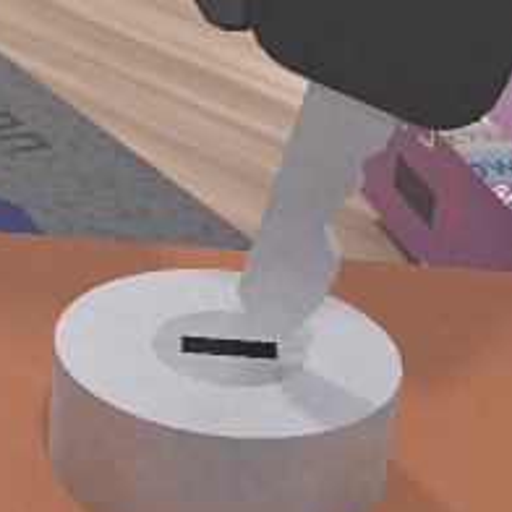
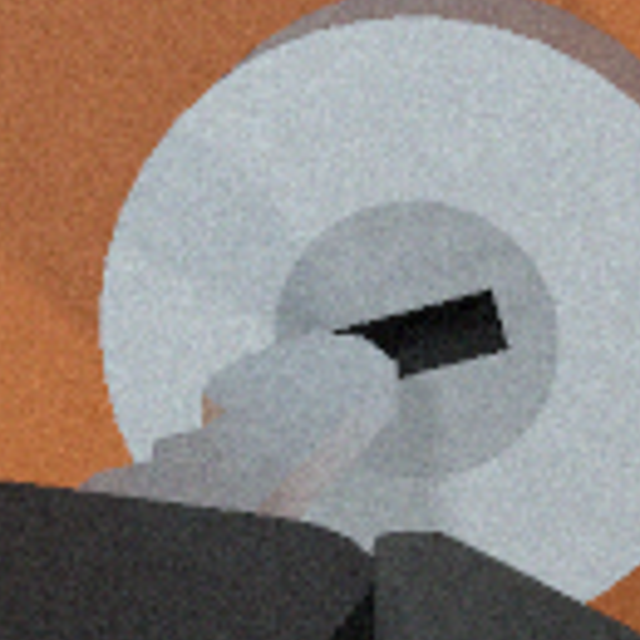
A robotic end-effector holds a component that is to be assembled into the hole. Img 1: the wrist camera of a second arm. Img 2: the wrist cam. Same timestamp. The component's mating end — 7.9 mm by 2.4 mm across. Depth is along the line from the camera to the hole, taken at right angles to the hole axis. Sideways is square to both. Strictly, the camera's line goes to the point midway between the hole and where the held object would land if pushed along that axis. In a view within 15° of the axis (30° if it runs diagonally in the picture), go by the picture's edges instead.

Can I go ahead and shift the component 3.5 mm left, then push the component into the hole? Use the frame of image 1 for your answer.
Not yet. Swing the component's back end 12 deg left, pivoting on its tip. Roll it 18 deg counterclockwise, as seen from its back end. Then make that move, and slide it straight in.
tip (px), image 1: (270, 334)
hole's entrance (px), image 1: (229, 348)
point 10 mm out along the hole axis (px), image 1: (240, 243)
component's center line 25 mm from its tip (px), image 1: (368, 64)
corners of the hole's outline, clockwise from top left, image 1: (181, 336), (276, 343), (278, 360), (181, 353)
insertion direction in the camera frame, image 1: [-0.11, 0.76, 0.64]
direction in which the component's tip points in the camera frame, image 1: [-0.32, 0.74, 0.59]
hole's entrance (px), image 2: (415, 341)
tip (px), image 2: (338, 358)
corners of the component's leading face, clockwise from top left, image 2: (315, 331), (362, 336), (362, 384), (315, 379)
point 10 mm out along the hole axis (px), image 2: (389, 399)
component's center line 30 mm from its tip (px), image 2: (74, 613)
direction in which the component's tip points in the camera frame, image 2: [0.35, -0.37, 0.86]
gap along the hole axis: 1.9 mm
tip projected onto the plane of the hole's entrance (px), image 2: (344, 347)
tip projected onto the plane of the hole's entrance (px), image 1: (267, 354)
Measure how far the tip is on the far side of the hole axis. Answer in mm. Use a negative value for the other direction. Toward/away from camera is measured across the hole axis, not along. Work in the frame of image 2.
1.8
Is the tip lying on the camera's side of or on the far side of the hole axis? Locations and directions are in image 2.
far side
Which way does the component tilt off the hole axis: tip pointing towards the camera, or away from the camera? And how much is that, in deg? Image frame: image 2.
towards, 9 deg
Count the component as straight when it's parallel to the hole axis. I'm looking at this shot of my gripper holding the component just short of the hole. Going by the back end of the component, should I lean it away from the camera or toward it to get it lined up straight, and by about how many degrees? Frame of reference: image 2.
Toward the camera, 9°
